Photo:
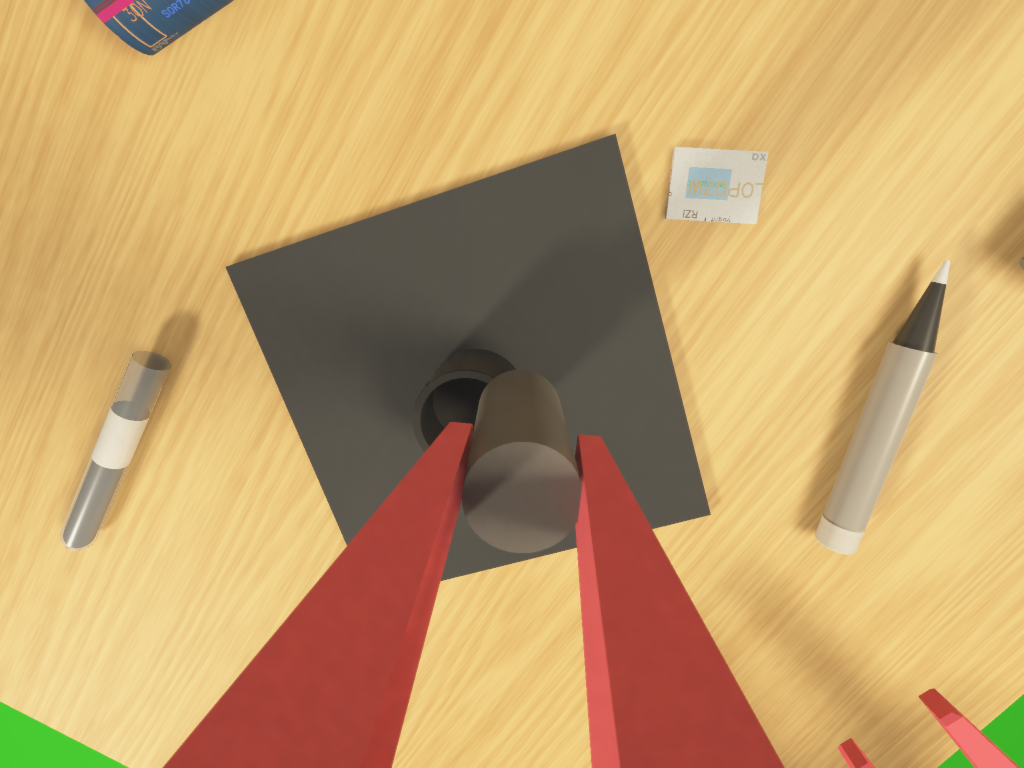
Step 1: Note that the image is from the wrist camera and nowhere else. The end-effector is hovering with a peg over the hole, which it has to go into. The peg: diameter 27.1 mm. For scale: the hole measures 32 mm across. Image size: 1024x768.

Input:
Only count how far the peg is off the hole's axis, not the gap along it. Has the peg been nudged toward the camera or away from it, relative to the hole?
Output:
Toward it

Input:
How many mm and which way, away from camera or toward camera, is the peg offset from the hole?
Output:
10.6 mm toward the camera.

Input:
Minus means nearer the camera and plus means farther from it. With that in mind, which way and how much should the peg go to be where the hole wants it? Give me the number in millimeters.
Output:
+10.6 mm

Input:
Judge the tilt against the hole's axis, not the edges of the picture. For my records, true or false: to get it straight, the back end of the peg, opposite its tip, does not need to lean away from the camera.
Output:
False

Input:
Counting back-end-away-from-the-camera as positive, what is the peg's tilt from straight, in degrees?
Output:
-1.6 degrees

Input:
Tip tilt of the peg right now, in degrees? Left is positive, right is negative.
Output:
+2.7°

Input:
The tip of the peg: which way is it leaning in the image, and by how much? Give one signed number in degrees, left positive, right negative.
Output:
2.7°

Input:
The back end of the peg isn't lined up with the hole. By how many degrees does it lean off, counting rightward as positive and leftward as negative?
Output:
+2.7°

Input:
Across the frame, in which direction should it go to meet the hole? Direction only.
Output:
left

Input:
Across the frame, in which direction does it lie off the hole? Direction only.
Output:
right
